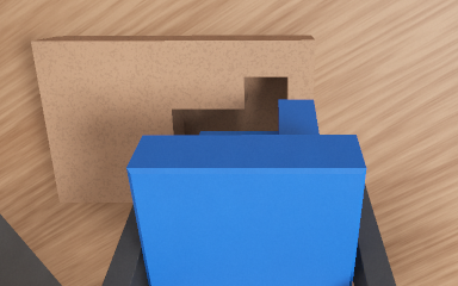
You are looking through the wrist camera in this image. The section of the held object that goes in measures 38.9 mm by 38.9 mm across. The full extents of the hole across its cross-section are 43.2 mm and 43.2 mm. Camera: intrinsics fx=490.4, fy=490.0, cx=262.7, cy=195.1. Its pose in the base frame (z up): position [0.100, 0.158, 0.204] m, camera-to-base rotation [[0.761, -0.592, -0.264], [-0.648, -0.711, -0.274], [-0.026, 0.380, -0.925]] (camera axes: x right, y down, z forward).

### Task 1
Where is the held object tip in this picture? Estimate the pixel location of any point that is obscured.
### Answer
(256, 150)
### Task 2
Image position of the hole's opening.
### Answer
(230, 134)
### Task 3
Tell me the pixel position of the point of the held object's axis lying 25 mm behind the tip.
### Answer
(253, 188)
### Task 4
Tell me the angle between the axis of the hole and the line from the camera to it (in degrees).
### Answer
16°
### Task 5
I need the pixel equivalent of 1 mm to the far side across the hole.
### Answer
2.6
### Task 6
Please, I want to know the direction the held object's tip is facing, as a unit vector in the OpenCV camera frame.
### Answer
[0.02, -0.55, 0.83]
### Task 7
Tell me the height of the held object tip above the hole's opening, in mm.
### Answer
12 mm
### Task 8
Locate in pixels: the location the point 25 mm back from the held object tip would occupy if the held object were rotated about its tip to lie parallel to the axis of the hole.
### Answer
(253, 174)
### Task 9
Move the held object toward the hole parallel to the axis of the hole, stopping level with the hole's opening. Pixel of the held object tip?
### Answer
(257, 141)
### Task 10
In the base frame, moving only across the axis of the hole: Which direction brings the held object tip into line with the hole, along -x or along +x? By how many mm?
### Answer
-x, 6 mm
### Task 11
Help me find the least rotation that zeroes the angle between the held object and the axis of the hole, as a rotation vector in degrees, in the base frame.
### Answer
[-9, 7, 0]
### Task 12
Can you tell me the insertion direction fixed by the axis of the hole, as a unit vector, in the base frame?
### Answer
[0.00, 0.00, -1.00]
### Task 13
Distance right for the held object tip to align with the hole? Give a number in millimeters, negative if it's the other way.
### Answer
-11
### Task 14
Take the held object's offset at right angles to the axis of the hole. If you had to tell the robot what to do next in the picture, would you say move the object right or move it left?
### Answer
I'd say move it left.
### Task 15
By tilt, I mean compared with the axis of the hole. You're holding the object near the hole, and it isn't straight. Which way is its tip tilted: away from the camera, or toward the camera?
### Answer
toward
